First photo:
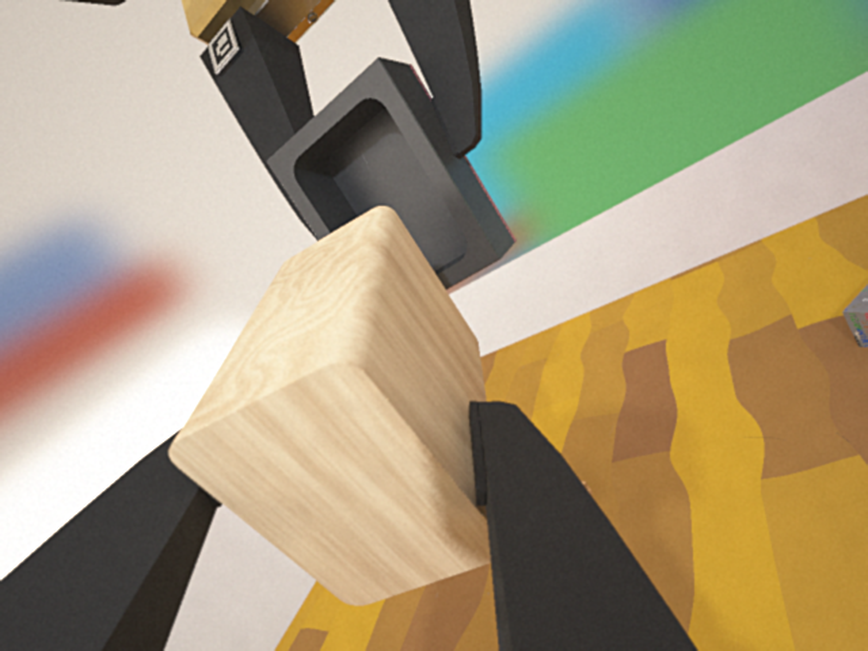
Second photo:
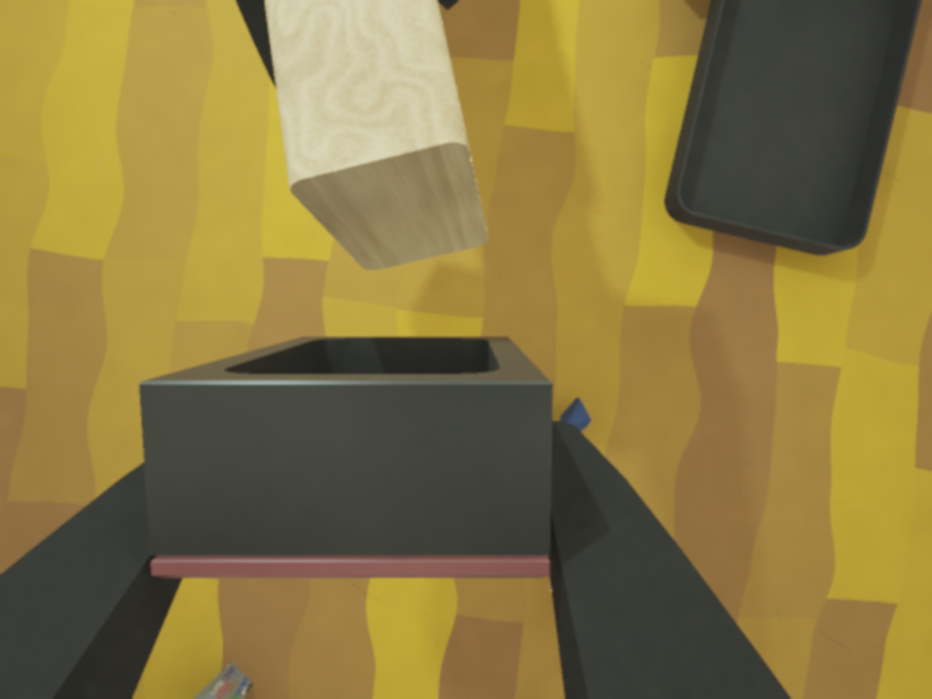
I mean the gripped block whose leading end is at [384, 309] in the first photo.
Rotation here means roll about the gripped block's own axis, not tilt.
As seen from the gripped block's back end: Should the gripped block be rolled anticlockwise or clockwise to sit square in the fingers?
Clockwise

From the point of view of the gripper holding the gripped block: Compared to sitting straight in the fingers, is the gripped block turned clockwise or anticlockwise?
Anticlockwise

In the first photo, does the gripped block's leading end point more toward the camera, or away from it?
Away
